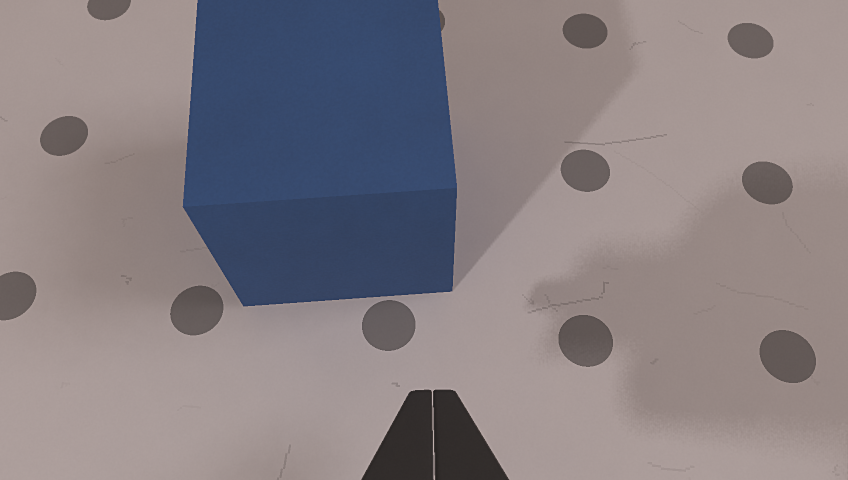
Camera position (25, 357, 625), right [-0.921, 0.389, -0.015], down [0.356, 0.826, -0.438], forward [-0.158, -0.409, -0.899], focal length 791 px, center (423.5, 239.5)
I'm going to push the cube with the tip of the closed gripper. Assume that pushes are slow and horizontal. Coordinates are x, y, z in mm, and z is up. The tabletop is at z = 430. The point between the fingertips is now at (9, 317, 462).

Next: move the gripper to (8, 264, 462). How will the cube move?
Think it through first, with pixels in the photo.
The push goes from (432, 396) to (348, 192).
In the photo, it goes mostly up.
The center of mass is at (333, 154). Projected to the push's height, it's at (331, 145).
The push's line passes through the center of mass.
Pushing up, through the center of mass, slides it with almost no turn.
Answer: It slides along with almost no turn.

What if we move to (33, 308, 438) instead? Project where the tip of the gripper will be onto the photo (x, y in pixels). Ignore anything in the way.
(324, 425)
